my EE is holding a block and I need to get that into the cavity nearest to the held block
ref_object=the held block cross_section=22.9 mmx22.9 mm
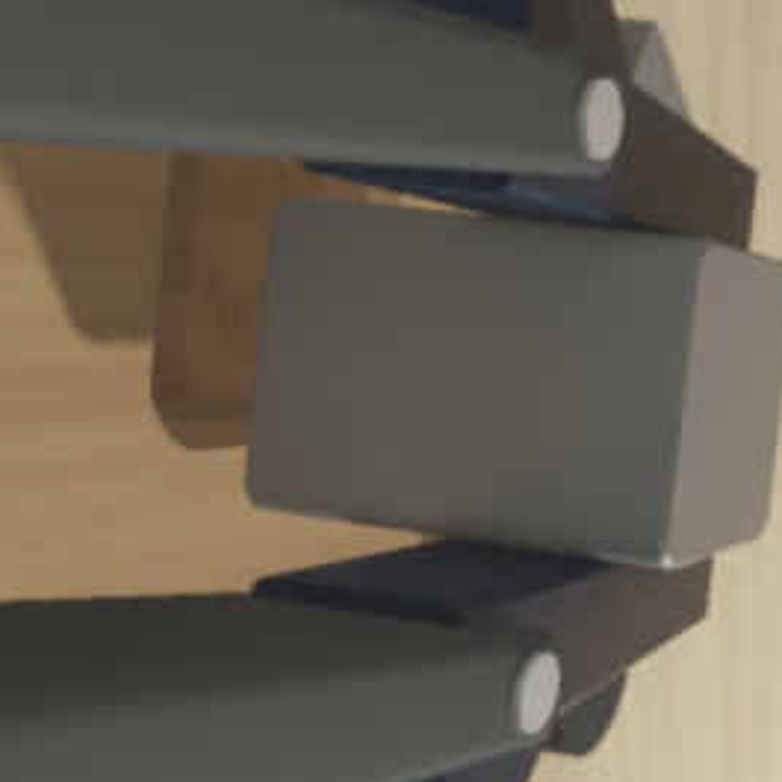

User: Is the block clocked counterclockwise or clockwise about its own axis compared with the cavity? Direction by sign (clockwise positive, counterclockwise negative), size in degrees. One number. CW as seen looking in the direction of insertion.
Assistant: 1
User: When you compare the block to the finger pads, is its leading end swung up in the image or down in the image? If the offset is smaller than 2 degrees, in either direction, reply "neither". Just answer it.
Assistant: neither
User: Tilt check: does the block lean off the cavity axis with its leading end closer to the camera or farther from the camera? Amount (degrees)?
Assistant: 2 degrees farther
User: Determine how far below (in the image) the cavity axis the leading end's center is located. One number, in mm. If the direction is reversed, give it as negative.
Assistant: 7
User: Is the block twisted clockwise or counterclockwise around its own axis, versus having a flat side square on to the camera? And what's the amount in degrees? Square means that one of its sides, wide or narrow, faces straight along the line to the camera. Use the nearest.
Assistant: 3 degrees counterclockwise
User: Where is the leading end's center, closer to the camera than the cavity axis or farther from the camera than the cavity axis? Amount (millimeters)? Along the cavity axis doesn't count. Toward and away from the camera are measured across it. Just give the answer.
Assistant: 4 mm closer
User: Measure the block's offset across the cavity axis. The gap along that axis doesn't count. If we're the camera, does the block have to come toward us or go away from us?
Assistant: away from us
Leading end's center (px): (352, 355)
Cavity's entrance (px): (292, 261)
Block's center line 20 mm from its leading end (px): (594, 385)
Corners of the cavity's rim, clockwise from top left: (198, 70), (395, 128), (367, 413), (165, 427)
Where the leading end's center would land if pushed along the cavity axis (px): (253, 343)
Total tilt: 2 degrees
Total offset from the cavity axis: 8 mm
